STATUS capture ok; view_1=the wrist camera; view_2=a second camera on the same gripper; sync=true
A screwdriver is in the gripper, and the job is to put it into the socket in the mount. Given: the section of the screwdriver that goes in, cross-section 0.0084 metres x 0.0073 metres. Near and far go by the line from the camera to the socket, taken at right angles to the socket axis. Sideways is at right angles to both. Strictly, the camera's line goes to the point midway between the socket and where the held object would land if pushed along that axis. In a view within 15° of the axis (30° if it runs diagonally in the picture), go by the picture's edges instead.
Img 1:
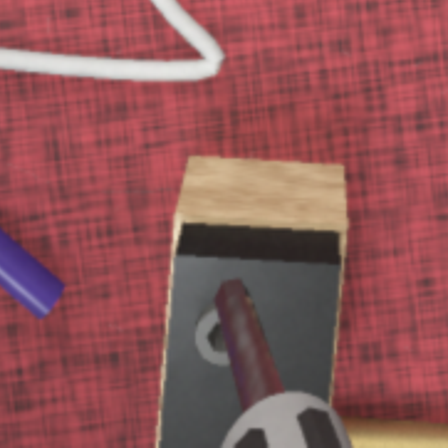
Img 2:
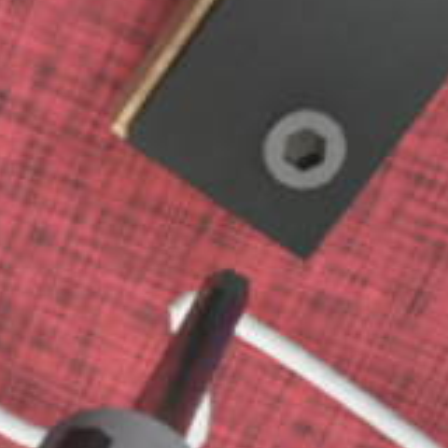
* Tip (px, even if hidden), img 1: (231, 295)
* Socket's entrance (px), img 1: (223, 337)
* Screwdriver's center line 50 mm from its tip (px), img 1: (268, 417)
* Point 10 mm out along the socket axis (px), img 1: (220, 366)
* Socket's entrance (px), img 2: (305, 149)
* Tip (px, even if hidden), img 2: (228, 287)
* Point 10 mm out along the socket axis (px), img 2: (313, 162)
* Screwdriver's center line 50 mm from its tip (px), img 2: (154, 430)
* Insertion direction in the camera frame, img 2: [0.05, -0.24, 0.97]
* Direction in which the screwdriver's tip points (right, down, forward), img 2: [0.33, -0.29, 0.90]
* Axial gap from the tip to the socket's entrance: 20.8 mm
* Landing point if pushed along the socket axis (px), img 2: (219, 250)
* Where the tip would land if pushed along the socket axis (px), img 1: (238, 241)

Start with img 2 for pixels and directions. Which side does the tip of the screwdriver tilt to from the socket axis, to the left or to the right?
Right

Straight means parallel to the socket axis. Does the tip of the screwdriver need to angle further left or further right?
Further left

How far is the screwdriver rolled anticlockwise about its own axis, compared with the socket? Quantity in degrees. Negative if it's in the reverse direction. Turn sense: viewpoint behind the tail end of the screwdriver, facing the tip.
7

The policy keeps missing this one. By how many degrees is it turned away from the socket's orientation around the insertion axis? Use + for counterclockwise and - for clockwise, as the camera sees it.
7°

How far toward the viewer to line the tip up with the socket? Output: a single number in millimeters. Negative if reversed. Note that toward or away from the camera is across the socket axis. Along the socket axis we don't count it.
12.0

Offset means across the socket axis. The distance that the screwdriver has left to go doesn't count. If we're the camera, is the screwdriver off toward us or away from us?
away from us

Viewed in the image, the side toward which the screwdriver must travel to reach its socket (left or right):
Right

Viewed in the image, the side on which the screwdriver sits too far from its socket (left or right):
Left
